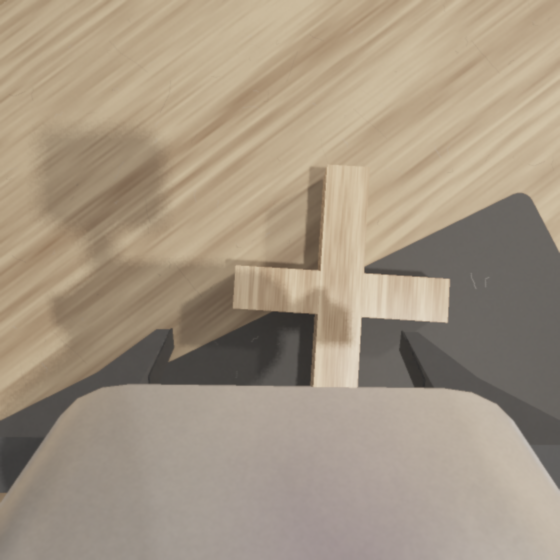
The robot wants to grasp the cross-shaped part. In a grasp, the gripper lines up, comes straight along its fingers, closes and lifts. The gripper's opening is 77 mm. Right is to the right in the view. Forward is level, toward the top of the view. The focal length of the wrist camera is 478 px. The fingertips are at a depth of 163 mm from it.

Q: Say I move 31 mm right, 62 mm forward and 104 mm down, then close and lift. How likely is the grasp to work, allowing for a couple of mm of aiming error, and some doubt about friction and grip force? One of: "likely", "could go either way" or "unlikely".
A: likely
